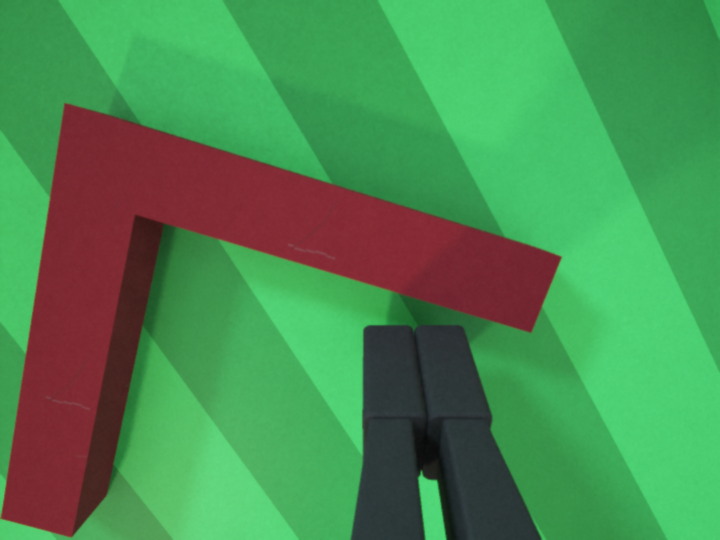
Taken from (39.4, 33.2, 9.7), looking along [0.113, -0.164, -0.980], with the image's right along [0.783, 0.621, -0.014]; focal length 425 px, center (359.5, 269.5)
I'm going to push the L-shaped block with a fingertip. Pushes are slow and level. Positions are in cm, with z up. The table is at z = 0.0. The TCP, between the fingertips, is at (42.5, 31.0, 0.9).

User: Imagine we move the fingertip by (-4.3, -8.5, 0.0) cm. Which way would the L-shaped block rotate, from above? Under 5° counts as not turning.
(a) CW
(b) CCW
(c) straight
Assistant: a
